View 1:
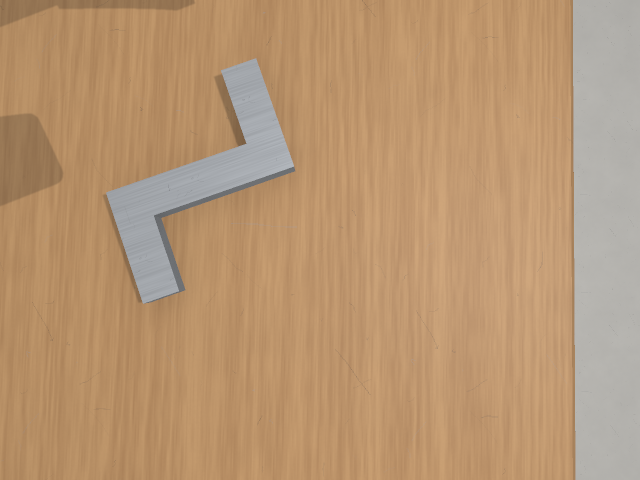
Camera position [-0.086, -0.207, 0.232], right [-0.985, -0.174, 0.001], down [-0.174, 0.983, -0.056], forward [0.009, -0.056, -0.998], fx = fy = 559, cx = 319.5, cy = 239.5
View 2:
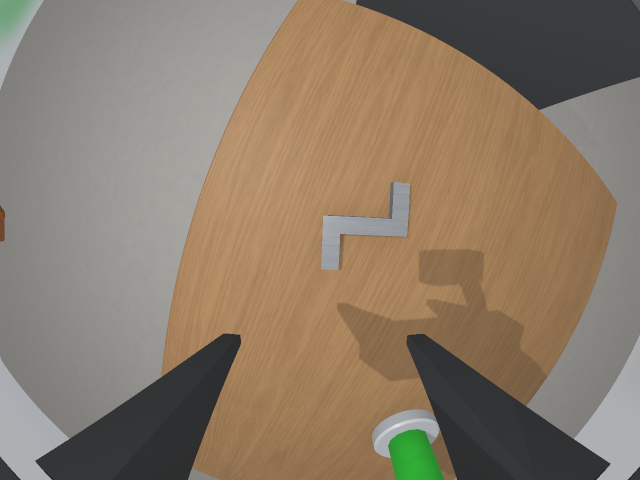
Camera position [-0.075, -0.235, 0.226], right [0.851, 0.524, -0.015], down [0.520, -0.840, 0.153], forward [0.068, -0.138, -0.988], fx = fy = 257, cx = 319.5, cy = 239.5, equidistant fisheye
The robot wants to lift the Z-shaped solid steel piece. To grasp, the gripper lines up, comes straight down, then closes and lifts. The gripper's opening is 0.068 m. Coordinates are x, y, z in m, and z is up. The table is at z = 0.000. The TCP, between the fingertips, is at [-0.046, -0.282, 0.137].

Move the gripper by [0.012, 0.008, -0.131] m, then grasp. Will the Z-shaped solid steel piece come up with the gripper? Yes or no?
Yes
